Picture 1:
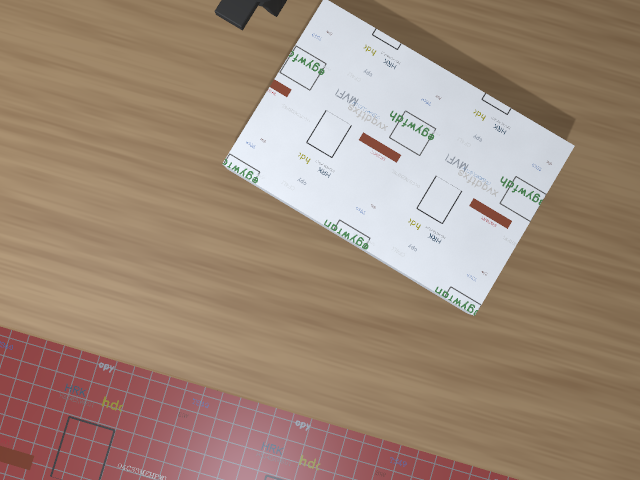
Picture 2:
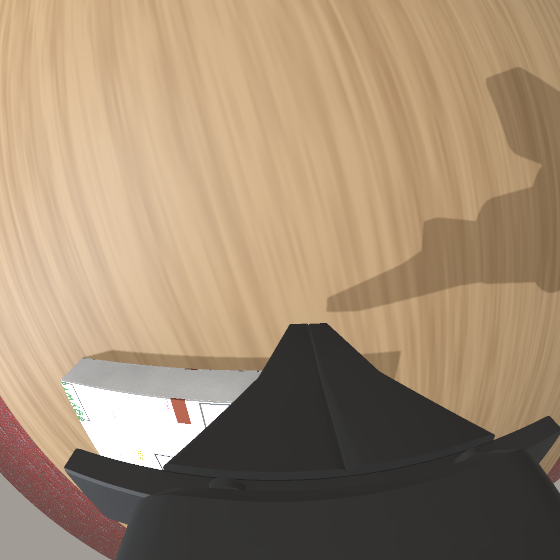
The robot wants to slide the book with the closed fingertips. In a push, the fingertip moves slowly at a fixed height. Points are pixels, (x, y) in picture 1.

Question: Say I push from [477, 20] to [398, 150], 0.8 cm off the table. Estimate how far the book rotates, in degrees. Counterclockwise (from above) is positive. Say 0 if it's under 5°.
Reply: 0
